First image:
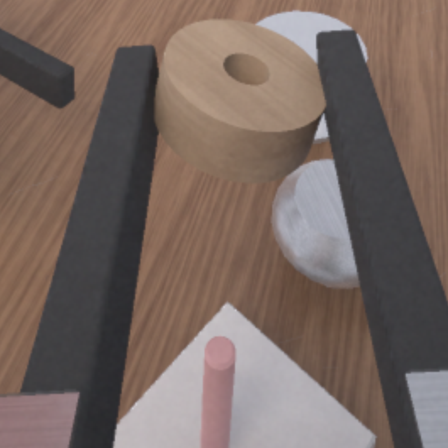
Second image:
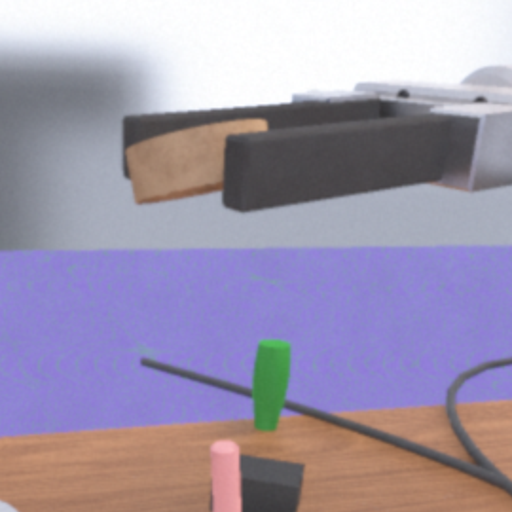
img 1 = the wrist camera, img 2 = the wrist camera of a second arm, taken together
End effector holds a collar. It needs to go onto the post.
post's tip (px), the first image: (220, 350)
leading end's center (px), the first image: (232, 116)
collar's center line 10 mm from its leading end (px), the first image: (241, 86)
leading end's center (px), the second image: (203, 190)
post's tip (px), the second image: (224, 444)
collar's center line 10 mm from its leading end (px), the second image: (198, 157)
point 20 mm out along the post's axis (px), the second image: (222, 391)
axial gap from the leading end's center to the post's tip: 86.6 mm
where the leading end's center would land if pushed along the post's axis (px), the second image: (216, 448)
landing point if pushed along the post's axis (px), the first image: (219, 336)
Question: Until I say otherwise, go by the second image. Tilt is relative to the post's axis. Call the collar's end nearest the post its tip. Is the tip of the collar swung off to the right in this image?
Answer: Yes.
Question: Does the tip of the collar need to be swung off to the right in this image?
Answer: No.
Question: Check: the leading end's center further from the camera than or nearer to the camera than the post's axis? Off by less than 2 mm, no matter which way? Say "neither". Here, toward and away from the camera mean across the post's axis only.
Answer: nearer
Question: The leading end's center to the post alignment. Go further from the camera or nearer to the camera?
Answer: further
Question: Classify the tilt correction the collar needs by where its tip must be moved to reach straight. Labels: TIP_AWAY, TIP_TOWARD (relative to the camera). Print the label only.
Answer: TIP_AWAY
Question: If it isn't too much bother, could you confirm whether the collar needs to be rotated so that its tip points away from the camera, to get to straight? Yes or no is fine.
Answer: Yes
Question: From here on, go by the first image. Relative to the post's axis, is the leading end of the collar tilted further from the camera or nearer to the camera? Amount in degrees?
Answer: nearer, 0.8 degrees
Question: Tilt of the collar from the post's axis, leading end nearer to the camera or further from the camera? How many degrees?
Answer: nearer, 0.8 degrees
